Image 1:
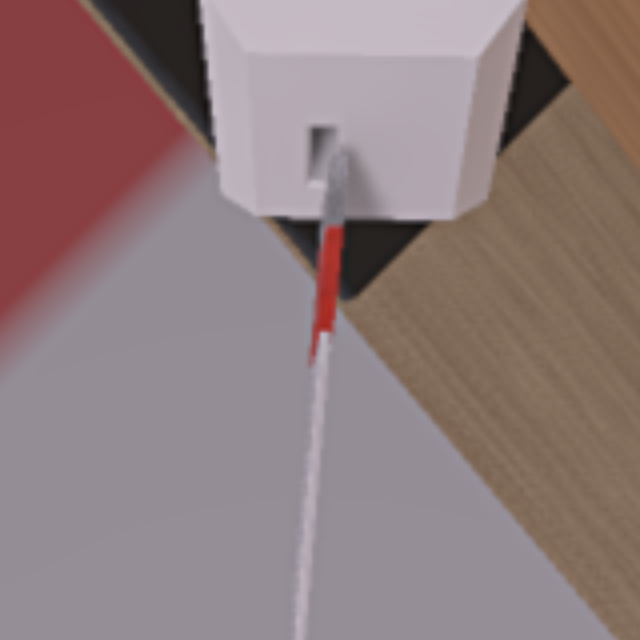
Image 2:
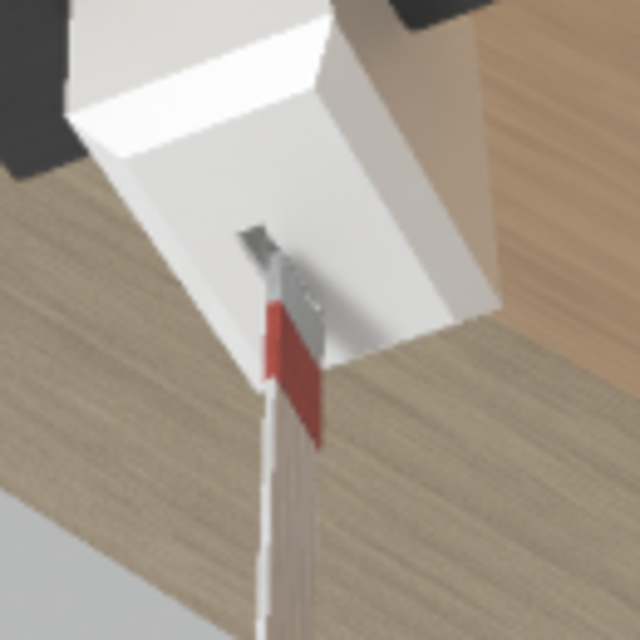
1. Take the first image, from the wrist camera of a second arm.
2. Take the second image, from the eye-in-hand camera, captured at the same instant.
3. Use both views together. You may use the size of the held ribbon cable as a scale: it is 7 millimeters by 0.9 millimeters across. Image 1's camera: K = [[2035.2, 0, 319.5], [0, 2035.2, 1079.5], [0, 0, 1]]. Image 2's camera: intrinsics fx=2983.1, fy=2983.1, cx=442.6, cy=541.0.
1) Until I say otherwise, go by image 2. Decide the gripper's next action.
Tilt the held ribbon cable's back end 3 degrees to the right and 3 degrees toward the viewer, pivoting on its tip. Twist it 4 degrees anticlockwise, as seen from its back end. Move the held ribbon cable 1.1 mm to the left and 0.7 mm toward the viewer. Then slide it straight in.
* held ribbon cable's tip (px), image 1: (335,178)
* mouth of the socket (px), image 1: (324,158)
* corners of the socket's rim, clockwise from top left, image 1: (310,127), (338,128), (336,186), (310,185)
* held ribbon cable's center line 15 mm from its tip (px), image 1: (314,436)
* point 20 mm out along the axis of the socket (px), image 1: (317,501)
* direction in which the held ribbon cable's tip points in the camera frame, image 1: [0.08, -1.00, -0.04]
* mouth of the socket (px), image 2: (278,274)
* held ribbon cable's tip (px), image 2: (296,290)
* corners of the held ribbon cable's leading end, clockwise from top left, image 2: (267,254), (282,250), (324,326), (309,329)
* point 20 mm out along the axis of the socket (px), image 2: (285,519)
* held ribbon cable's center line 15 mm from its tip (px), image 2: (290,482)
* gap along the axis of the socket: 0.8 mm
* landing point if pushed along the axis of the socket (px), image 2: (296,282)
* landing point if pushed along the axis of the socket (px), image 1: (335,166)
